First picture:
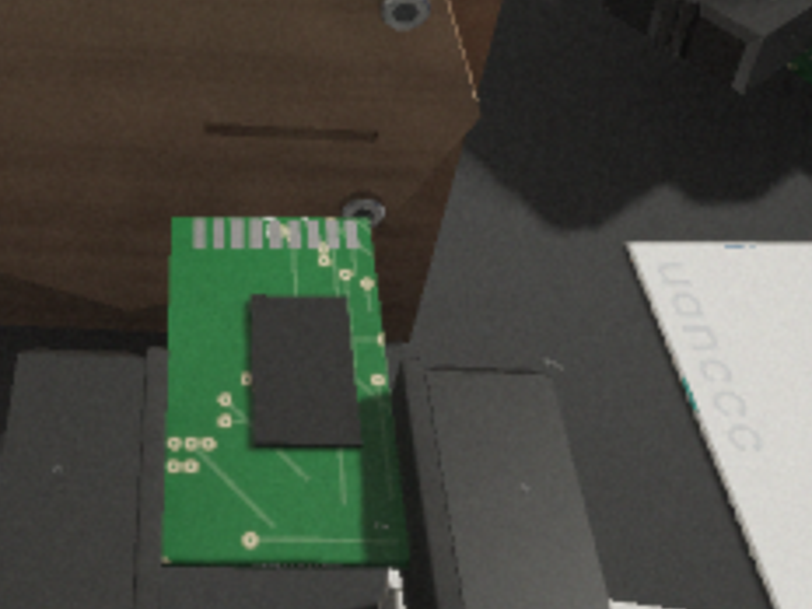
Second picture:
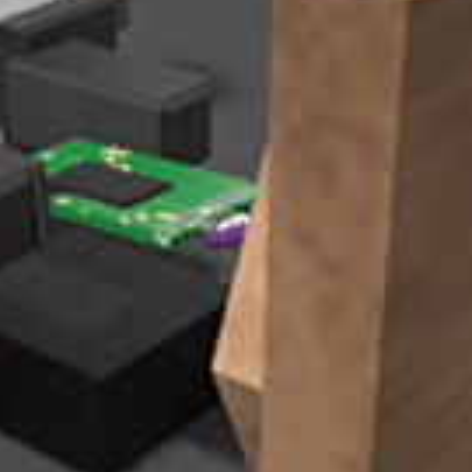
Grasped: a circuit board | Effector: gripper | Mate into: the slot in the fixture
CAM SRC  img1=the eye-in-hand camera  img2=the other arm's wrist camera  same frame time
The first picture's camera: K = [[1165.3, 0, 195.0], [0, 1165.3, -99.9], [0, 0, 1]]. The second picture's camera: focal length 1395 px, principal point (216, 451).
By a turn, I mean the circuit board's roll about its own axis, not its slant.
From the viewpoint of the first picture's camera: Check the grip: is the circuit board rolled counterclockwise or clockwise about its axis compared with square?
Counterclockwise

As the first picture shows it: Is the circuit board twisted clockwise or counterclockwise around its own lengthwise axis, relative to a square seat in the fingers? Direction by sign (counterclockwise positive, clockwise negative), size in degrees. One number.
4

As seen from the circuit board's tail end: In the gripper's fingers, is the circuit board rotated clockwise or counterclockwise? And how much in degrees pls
Counterclockwise, 4°

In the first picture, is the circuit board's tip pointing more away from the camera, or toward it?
Away
